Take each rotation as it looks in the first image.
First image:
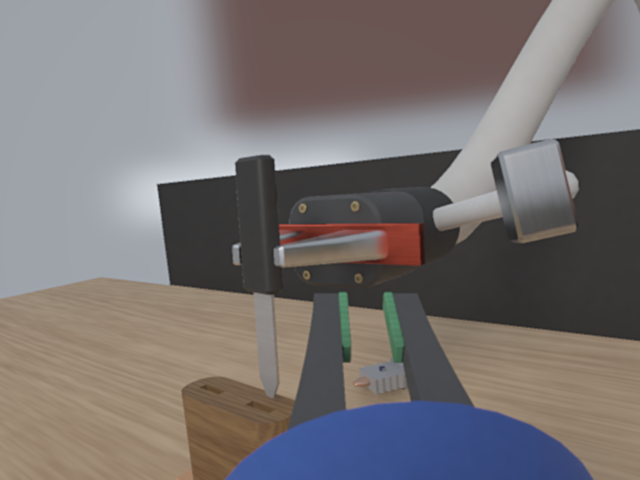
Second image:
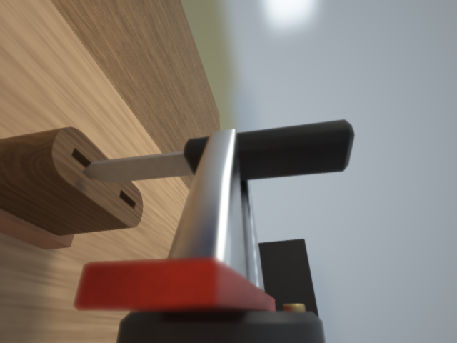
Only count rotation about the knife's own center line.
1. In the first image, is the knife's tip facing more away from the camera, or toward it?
away

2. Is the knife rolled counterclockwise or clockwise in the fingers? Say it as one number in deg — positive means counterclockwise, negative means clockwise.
-10

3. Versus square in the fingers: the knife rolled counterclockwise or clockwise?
clockwise
